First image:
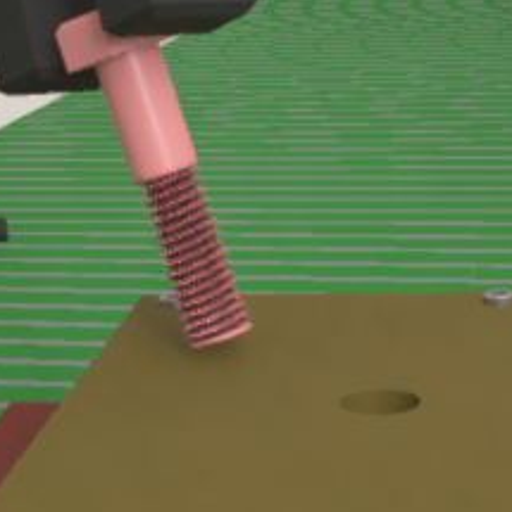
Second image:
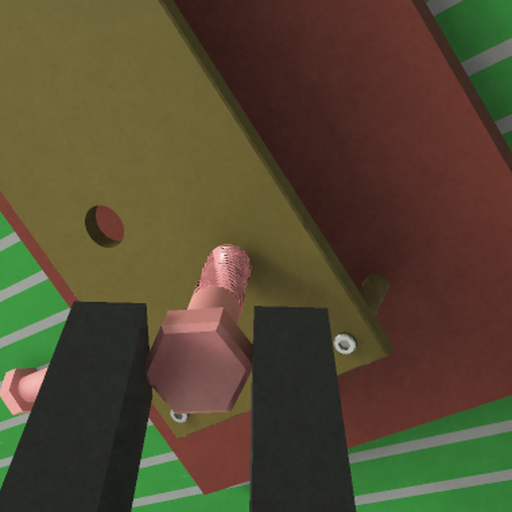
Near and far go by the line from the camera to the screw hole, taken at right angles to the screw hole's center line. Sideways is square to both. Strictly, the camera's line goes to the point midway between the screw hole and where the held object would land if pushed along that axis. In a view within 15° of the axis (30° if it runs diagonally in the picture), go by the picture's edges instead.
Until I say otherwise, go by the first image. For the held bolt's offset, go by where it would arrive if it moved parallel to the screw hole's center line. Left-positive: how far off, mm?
17 mm
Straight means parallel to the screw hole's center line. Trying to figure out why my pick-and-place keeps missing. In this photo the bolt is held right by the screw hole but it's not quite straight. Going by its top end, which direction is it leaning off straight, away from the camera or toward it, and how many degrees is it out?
Away from the camera, 8°
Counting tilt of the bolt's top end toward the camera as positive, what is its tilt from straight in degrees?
-8°
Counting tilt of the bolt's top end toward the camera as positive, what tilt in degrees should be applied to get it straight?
8°
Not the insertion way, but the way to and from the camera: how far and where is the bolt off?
20 mm too far from the camera
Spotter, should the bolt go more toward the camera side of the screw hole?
Yes
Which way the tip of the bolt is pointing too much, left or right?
It points too much to the right.
